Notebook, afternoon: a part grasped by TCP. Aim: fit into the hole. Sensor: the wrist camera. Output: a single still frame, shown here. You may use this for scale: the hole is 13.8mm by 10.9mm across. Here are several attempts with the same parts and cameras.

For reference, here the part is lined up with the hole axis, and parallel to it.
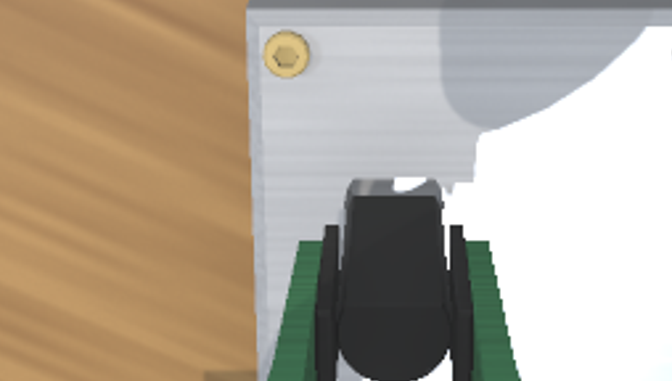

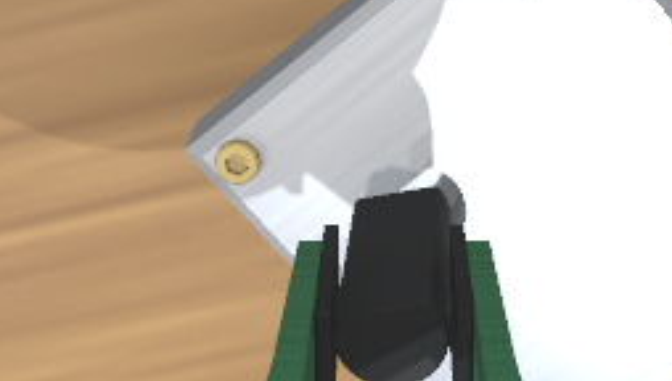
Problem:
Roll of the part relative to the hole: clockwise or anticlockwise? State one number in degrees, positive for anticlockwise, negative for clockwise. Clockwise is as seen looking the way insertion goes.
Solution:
-28.1
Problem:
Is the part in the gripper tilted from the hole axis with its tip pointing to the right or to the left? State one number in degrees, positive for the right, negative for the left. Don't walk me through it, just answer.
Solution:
2.5
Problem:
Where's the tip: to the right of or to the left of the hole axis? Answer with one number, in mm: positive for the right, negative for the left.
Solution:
-2.1
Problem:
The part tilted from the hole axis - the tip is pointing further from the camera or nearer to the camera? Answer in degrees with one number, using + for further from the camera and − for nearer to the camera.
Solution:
-1.8
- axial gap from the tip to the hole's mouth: 8.7 mm

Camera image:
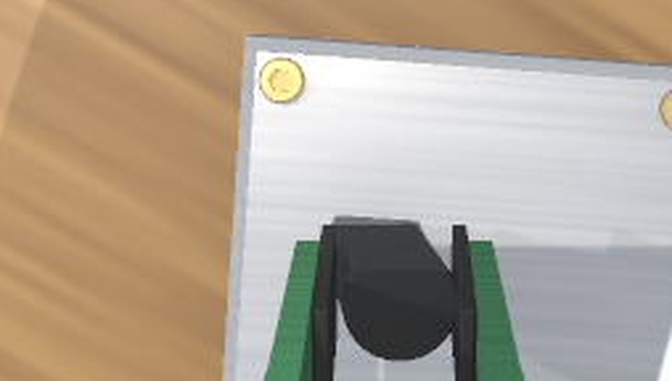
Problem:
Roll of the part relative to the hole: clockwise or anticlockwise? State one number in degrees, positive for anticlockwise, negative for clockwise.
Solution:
4.3
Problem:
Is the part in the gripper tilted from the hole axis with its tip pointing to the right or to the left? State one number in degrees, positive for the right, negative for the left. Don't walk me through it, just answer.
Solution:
-4.7
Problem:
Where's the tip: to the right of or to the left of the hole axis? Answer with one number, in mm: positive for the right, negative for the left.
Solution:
0.0
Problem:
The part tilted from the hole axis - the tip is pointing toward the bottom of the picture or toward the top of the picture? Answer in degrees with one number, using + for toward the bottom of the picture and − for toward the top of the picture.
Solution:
0.0
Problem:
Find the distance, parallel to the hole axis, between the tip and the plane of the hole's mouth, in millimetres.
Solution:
Can't tell exactly when looking along the axis: roughly 0 to 8 mm. A side view would help.

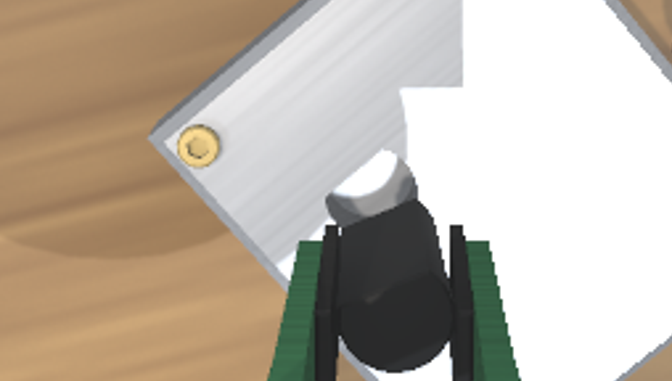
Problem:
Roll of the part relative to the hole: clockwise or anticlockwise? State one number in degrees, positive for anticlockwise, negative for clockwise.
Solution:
-17.6
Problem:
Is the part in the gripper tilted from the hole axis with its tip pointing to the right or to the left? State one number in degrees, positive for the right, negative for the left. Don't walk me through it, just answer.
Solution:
0.4
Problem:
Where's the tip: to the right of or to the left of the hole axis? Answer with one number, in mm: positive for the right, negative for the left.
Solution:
1.9
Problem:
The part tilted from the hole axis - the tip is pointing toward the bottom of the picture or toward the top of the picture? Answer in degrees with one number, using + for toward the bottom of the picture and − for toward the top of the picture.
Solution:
0.5
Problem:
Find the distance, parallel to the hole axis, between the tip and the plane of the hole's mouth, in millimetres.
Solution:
Can't tell exactly when looking along the axis: roughly 2 to 24 mm. A side view would help.

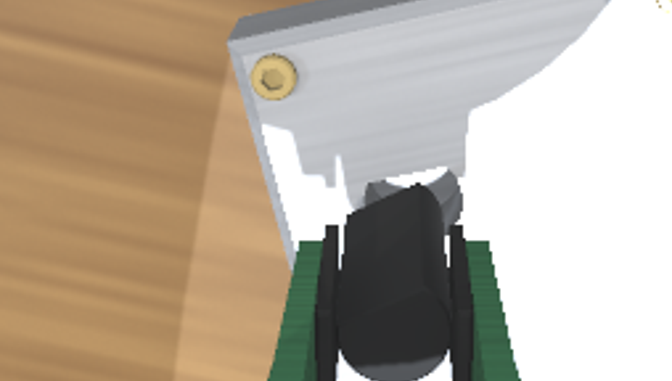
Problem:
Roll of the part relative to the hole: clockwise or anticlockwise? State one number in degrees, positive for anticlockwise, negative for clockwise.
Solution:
13.0
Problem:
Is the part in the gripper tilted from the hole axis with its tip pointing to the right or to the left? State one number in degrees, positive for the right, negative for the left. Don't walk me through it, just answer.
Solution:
-1.8
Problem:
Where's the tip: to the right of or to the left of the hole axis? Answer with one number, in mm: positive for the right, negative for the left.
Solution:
-2.5
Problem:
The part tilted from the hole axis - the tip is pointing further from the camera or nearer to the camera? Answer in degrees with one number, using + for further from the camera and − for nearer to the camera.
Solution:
0.9
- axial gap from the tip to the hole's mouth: 6.6 mm

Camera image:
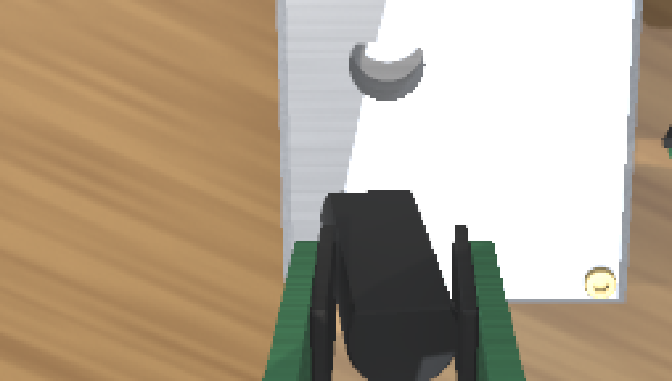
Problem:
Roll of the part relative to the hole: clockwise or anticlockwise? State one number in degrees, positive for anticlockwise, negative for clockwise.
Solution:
0.0
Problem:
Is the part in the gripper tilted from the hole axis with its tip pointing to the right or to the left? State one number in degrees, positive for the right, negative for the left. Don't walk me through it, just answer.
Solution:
-7.7
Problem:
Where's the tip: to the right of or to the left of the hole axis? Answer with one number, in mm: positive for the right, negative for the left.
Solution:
-2.0
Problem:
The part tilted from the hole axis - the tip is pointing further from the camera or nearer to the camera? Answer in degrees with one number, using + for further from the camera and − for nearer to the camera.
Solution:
-2.5
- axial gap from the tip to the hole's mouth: 69.0 mm

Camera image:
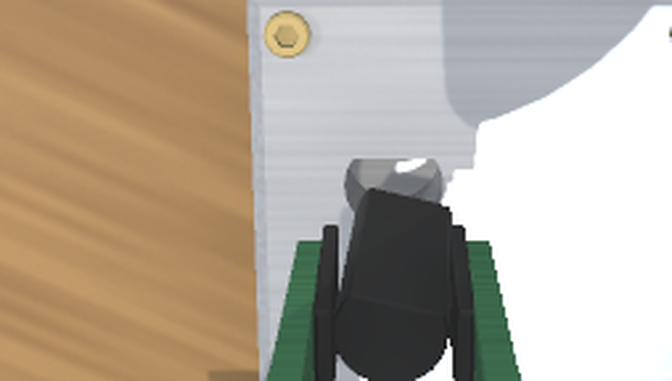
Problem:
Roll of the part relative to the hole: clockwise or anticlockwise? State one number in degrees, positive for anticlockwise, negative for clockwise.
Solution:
-12.9
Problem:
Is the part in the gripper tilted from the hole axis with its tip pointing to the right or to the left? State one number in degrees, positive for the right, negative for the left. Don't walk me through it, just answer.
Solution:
3.0
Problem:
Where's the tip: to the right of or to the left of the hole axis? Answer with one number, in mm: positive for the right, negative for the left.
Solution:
1.3
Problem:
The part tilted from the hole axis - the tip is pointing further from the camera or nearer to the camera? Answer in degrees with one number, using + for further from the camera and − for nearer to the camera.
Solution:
0.0
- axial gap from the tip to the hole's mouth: 8.1 mm

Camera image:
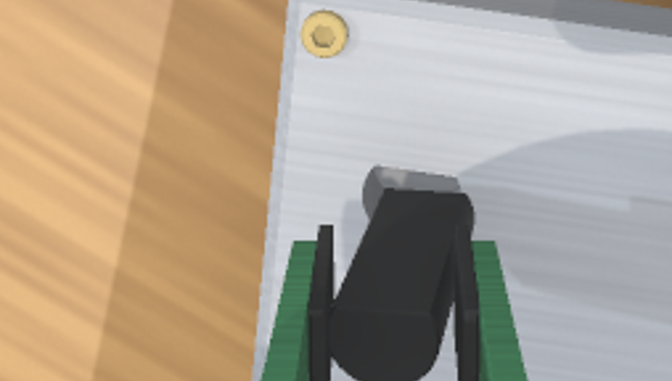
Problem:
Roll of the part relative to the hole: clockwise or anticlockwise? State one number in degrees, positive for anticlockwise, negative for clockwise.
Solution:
7.1
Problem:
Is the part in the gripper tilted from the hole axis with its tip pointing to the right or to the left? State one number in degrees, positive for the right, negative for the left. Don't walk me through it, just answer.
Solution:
4.6
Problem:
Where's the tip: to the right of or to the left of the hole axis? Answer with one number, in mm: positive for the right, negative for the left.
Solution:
2.3
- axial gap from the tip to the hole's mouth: 4.5 mm
